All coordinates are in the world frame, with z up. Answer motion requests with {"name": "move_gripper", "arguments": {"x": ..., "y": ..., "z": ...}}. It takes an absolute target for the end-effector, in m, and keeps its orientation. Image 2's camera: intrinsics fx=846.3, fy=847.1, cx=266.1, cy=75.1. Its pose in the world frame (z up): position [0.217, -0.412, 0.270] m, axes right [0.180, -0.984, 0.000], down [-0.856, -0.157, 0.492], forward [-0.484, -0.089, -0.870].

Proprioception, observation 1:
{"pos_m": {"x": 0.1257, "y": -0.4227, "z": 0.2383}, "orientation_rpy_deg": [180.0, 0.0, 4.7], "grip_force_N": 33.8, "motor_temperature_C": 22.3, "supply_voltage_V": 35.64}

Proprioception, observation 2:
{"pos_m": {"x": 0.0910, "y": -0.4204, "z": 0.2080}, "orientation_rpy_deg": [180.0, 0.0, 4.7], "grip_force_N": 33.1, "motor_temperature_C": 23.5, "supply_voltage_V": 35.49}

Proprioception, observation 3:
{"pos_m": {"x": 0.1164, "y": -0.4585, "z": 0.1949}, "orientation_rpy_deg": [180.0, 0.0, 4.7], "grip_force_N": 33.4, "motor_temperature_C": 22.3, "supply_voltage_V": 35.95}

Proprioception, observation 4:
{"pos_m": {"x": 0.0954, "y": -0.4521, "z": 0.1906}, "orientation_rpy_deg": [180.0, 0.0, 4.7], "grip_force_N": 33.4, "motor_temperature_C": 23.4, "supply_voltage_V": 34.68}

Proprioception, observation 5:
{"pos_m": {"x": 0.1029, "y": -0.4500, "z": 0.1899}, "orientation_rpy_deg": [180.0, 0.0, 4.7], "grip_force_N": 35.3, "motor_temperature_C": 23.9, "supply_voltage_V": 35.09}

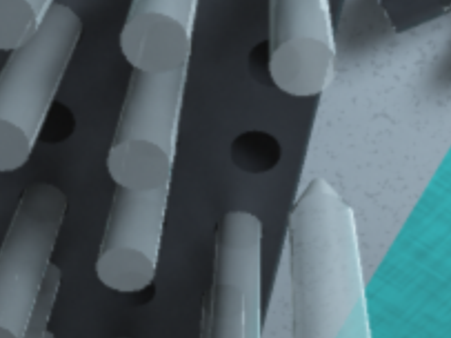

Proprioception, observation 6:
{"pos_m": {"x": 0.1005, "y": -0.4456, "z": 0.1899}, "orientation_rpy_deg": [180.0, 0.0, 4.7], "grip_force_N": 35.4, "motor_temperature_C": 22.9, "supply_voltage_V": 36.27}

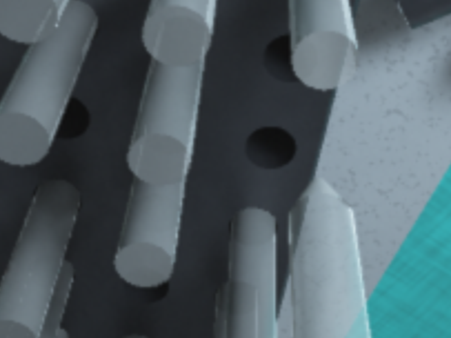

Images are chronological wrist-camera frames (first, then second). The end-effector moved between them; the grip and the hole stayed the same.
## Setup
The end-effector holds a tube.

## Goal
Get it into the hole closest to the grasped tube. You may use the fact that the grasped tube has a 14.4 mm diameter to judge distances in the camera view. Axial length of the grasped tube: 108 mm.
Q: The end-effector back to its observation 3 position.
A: {"name": "move_gripper", "arguments": {"x": 0.1164, "y": -0.4585, "z": 0.1949}}

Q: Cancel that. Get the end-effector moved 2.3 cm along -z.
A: {"name": "move_gripper", "arguments": {"x": 0.1005, "y": -0.4456, "z": 0.1669}}

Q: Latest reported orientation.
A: [180.0, 0.0, 4.7]
